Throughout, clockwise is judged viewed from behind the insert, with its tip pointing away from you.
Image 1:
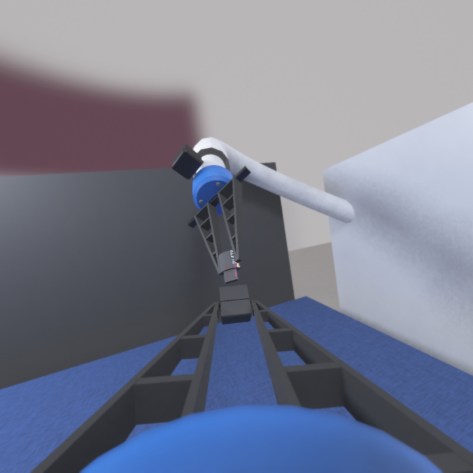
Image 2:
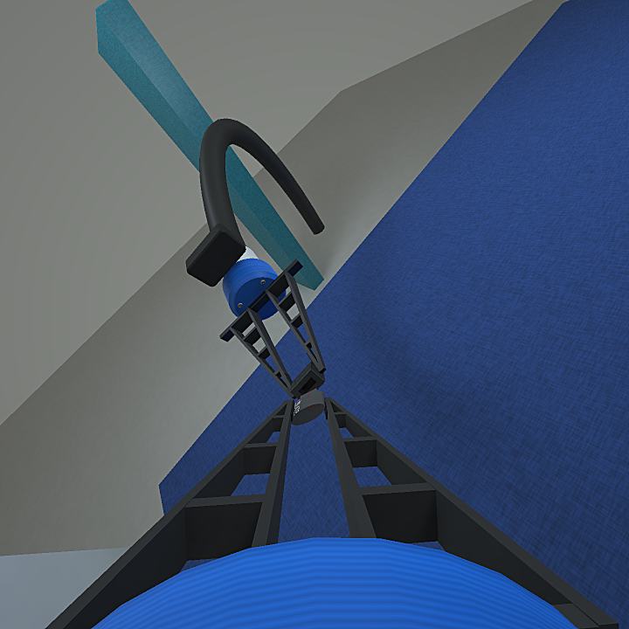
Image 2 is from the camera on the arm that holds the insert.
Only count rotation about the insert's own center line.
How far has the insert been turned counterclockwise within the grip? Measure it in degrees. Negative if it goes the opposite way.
25
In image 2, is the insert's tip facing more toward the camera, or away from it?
Away
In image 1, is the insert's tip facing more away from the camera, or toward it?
Toward
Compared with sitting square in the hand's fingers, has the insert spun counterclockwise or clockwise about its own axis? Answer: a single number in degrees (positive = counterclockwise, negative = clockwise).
25
